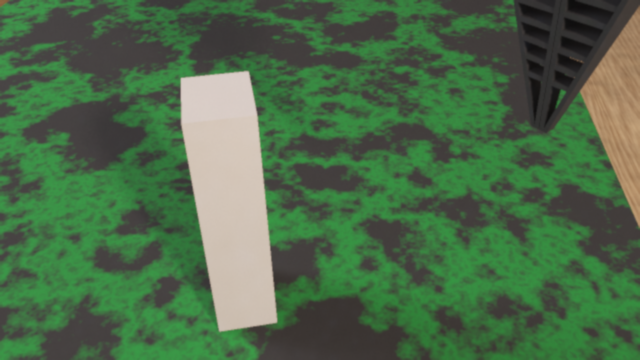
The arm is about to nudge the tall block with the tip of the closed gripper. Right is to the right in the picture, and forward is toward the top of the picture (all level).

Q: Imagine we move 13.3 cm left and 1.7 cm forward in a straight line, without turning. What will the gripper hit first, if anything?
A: The tall block
